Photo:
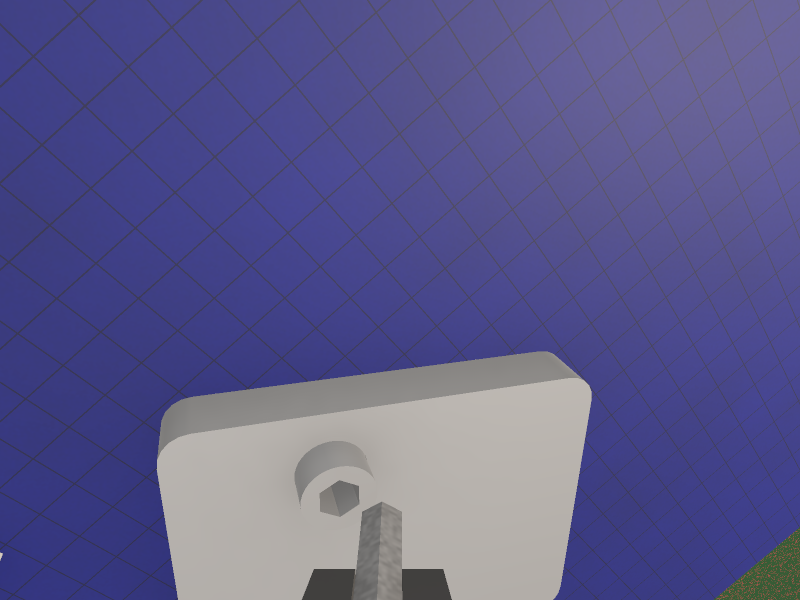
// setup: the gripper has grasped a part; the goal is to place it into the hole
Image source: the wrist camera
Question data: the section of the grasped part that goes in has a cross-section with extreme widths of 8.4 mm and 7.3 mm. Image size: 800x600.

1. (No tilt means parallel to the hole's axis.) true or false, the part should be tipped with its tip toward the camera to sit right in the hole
true

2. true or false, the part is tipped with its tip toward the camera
false

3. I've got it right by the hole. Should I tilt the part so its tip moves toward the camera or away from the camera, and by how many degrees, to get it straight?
Tip toward the camera, 12°

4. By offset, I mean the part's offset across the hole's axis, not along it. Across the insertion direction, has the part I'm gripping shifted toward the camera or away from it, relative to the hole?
It has shifted away from the camera.

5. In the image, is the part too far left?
No

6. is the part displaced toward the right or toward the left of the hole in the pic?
toward the right

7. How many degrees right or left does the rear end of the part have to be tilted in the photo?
14° right.

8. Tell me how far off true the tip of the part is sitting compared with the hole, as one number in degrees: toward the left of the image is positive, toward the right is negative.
-14°

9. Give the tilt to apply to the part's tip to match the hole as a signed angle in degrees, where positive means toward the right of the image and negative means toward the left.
-14°
